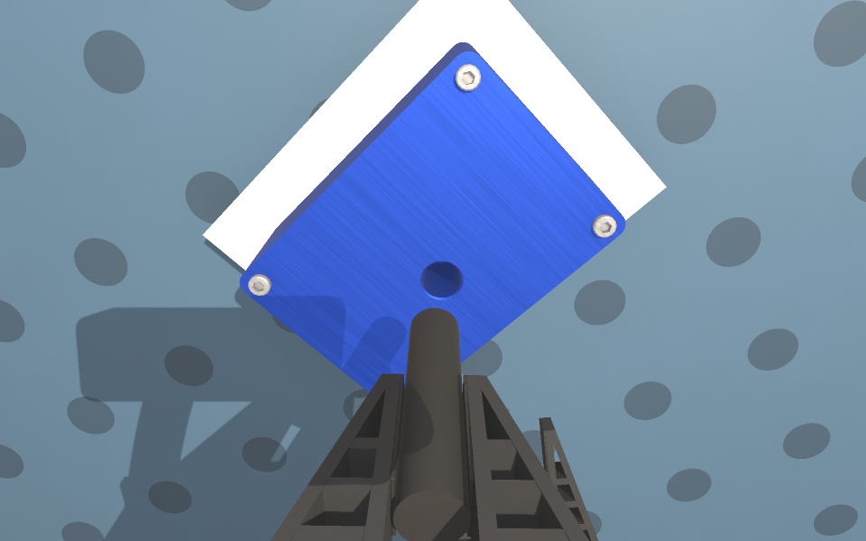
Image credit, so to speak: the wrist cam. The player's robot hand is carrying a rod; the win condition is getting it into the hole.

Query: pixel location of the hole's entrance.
x=441, y=280

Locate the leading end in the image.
x=434, y=329

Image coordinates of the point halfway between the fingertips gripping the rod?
x=433, y=399

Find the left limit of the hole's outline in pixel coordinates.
x=421, y=280

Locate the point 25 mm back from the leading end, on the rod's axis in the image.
x=433, y=398

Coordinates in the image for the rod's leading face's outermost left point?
x=410, y=329

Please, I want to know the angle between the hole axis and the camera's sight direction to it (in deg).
26

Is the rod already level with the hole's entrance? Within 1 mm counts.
no

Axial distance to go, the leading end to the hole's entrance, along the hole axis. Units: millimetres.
39.3 mm

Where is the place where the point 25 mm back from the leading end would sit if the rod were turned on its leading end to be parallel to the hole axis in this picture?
x=433, y=398

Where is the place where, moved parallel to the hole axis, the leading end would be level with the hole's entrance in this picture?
x=435, y=259

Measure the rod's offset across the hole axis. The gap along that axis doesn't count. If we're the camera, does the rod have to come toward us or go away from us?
away from us

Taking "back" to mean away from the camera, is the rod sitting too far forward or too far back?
too far forward

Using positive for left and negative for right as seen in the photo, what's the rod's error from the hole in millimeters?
+1.8 mm

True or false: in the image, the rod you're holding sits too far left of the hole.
True
